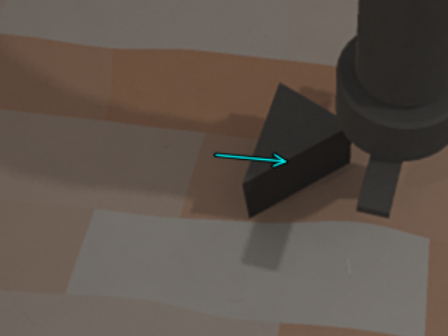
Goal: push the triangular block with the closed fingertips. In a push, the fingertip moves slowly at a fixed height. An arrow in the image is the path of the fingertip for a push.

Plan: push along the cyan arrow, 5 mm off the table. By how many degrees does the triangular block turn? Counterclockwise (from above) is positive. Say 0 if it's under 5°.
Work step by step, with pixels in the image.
The push goes from (215, 155) to (285, 161).
In the image, it goes mostly right.
The center of mass is at (293, 148). Projected to the push's height, it's at (294, 162).
The push's line passes through the center of mass.
Pushing right, through the center of mass, slides it with almost no turn.
Answer: 0
